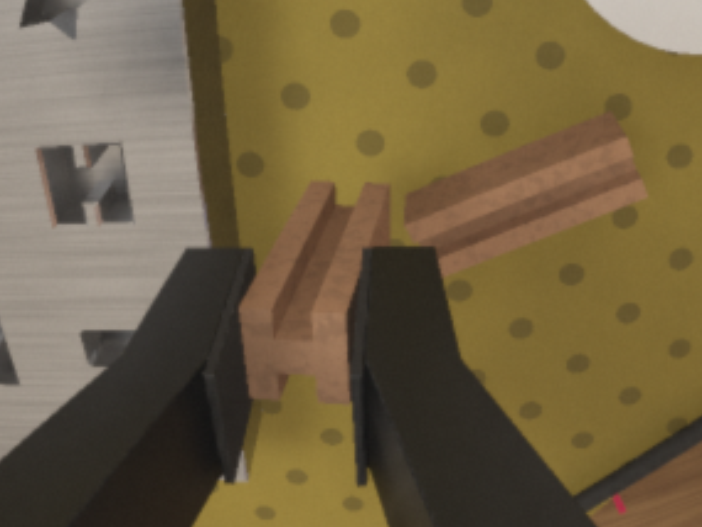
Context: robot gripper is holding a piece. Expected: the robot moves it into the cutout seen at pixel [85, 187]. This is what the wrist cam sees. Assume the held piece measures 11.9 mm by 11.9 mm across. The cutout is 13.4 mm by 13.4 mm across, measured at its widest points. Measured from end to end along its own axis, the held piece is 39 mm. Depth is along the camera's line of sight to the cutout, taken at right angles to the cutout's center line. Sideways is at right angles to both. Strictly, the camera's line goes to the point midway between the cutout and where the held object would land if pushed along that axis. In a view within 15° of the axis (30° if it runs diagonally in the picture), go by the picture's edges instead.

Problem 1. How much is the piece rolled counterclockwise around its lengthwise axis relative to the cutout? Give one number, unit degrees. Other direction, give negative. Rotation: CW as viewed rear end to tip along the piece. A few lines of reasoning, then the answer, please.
Across its tip, its midline runs from [312, 217] to [390, 220]
Matched to the cutout, that would run from [312, 217] to [390, 220]
So it's rolled about 0°
Answer: 0
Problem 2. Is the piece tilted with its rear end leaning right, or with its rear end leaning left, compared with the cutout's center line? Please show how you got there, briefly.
Tip at [351, 218]
30 mm back along its center line: [311, 316]
If it were straight, that would be at [336, 333]
The difference has a component of 29.6 px left
At about 8.15 px/mm, that's 29.6 / 8.15 = 3.6 mm
Its rear end leans asin(3.6 / 30) = 7° that way, so its tip points right
Answer: left
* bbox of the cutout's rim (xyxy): [41, 147, 130, 226]
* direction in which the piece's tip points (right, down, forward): [0.10, -0.50, 0.86]
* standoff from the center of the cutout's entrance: 1.2 mm
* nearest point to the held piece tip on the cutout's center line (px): [83, 190]
